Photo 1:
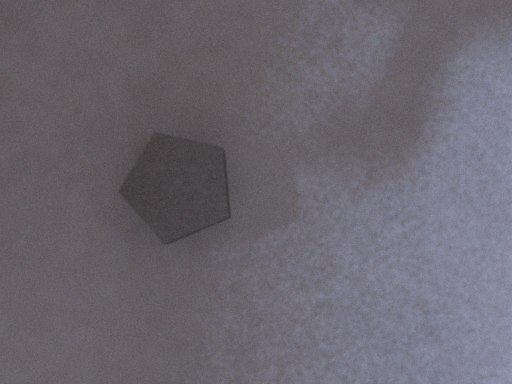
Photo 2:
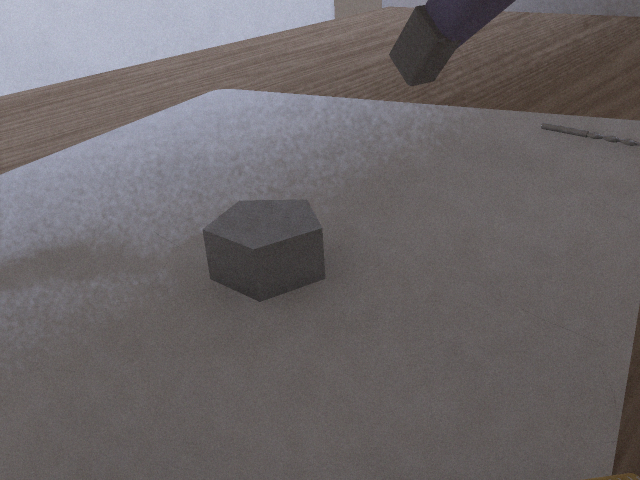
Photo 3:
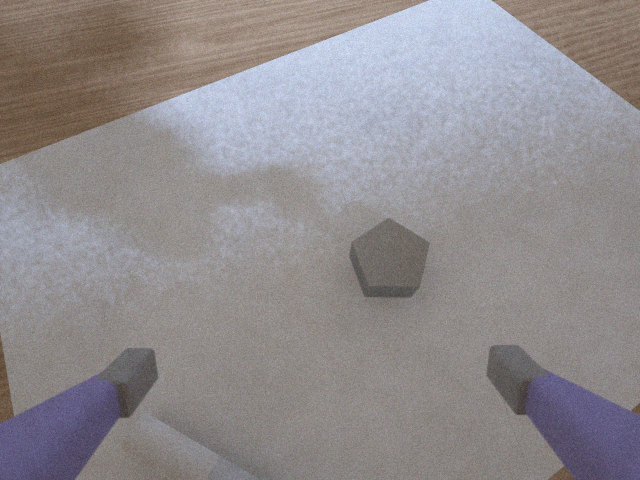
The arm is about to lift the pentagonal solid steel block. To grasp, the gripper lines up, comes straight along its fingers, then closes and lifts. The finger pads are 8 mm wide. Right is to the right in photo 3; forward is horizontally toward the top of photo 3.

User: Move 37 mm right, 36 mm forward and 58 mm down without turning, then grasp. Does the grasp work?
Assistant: No

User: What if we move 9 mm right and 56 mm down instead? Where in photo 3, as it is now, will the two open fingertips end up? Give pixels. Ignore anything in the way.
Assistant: (233, 377) and (453, 375)

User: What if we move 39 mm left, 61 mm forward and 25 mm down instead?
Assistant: (120, 221) and (342, 219)
